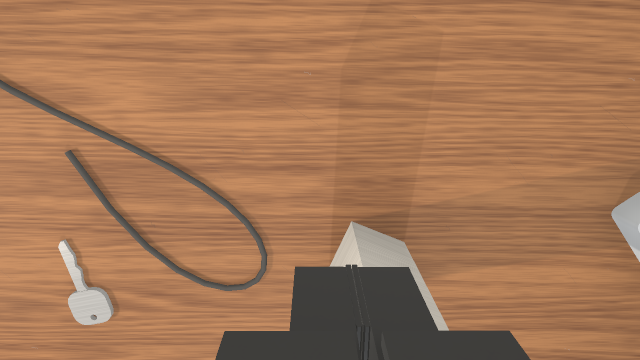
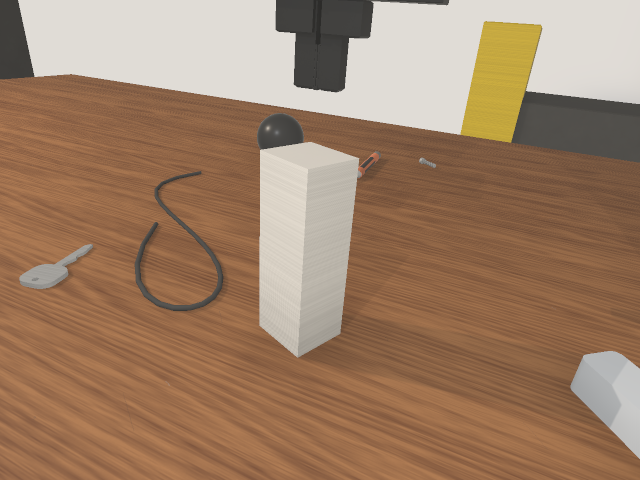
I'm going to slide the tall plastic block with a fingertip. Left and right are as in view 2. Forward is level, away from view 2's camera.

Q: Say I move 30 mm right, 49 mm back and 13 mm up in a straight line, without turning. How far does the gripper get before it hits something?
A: All the way
